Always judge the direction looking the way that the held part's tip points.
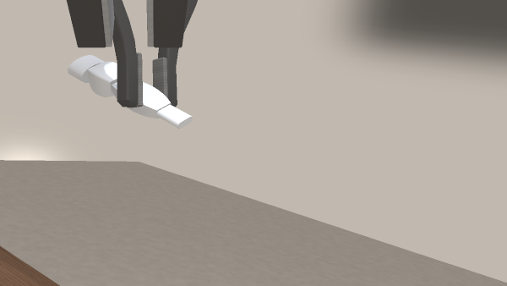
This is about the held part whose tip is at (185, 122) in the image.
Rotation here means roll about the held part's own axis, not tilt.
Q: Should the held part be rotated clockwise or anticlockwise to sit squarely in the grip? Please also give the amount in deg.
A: 30° anticlockwise
